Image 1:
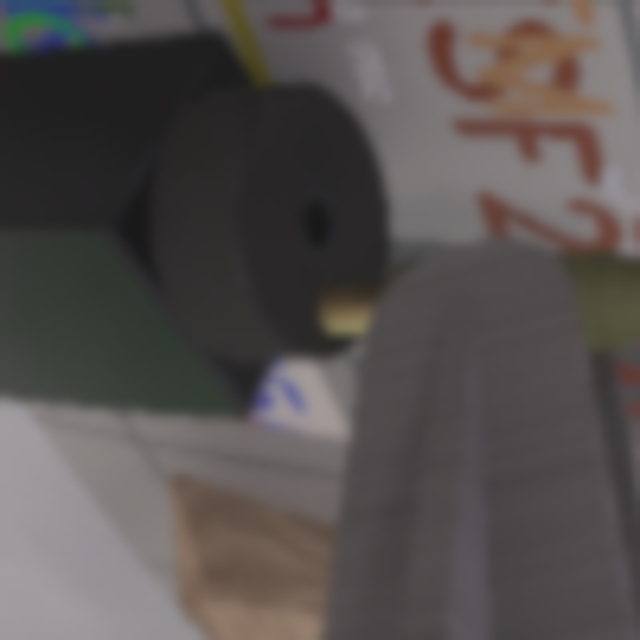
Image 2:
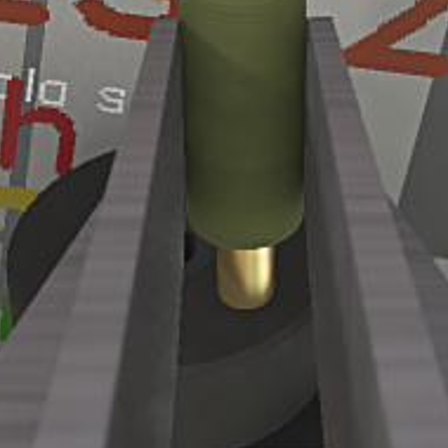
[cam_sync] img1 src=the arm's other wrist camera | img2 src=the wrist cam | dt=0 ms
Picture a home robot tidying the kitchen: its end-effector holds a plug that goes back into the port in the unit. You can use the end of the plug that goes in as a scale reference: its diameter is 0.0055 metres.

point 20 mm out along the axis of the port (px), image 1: [466, 215]
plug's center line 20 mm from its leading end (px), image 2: [244, 133]
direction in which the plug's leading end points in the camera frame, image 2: [0.00, 0.88, 0.47]
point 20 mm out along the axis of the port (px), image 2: [162, 89]
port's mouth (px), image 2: [168, 246]
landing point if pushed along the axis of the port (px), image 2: [246, 295]
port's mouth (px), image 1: [317, 223]
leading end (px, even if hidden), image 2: [246, 294]
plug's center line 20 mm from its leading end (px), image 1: [478, 306]
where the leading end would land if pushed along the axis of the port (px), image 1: [326, 309]
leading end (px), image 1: [327, 309]
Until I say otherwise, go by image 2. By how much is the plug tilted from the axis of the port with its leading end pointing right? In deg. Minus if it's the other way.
0.0
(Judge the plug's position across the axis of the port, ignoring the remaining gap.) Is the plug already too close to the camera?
Yes
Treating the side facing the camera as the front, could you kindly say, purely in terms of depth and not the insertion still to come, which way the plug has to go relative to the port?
Toward the back
